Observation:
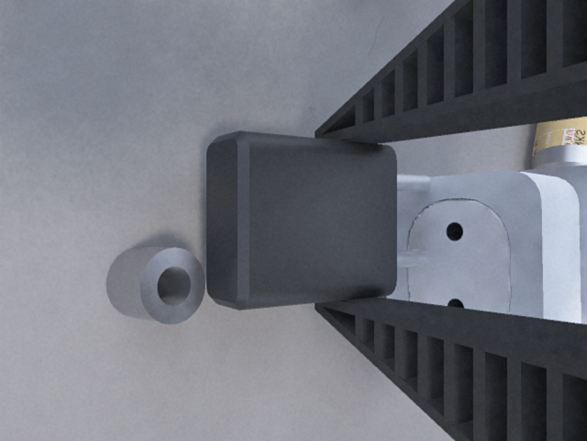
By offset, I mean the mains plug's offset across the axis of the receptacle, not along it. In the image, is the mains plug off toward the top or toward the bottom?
Top
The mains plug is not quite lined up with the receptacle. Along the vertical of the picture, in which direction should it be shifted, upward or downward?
Downward
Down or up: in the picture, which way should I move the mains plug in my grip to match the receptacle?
down
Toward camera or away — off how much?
7.2 mm away from the camera.
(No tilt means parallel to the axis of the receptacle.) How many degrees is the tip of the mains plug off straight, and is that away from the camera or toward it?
11.4°, toward the camera
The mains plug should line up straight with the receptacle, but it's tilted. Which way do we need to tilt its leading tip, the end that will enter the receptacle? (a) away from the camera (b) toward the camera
a
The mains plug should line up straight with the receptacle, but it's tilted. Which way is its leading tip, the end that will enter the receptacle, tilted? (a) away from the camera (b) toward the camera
b
